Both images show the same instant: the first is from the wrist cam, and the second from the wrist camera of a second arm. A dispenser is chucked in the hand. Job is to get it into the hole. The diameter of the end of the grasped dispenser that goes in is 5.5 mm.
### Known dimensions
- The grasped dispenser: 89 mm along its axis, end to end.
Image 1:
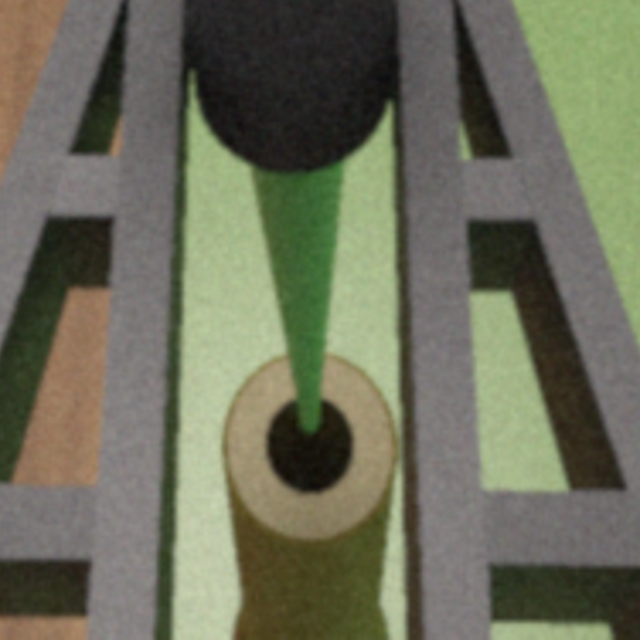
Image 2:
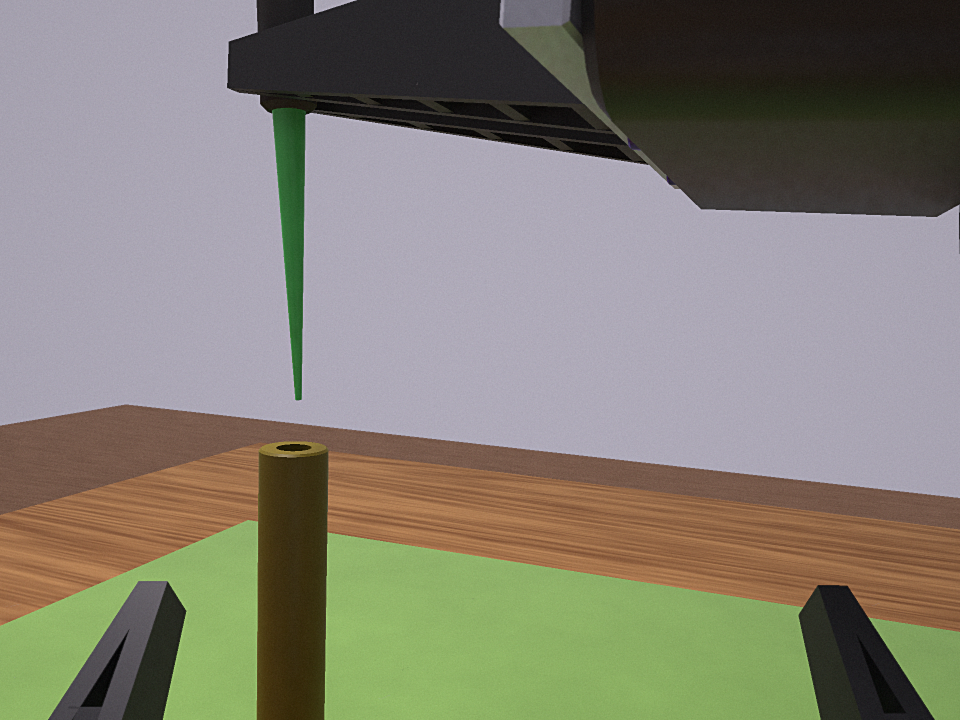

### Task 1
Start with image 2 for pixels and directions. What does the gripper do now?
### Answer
Swing the dispenser's top 2 degrees to the right, pivoting on its tip. Move the dispenser 0.7 mm to the left. Then push it straight in.
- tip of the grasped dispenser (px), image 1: (309, 422)
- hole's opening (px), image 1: (309, 444)
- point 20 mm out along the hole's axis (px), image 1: (309, 354)
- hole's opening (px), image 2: (294, 447)
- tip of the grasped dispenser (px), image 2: (298, 399)
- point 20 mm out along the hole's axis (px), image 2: (295, 332)
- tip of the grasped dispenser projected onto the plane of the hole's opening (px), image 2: (297, 448)
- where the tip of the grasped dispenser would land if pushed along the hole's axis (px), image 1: (309, 457)
